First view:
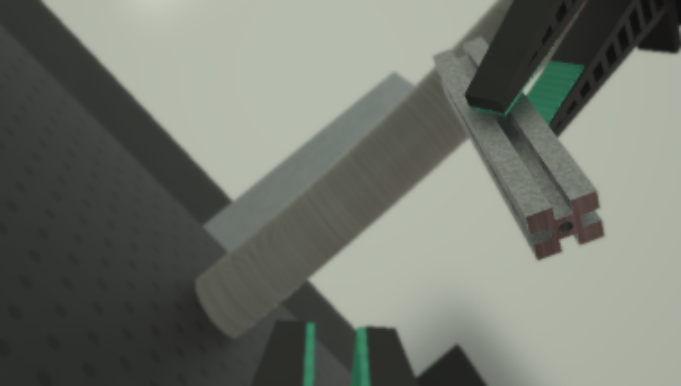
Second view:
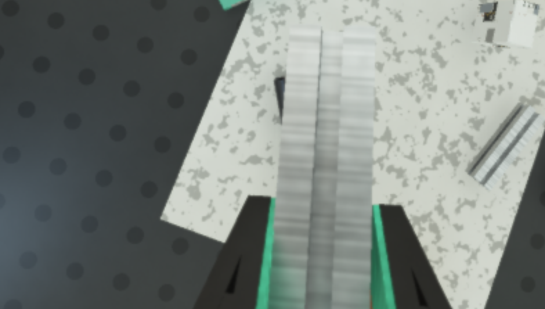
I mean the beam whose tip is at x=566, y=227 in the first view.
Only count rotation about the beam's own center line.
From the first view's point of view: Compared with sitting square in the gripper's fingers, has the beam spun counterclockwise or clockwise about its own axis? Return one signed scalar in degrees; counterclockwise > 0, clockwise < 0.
-5.9
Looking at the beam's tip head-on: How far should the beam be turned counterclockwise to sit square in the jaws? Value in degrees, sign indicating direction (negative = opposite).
5.9
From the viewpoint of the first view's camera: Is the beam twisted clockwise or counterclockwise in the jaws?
clockwise
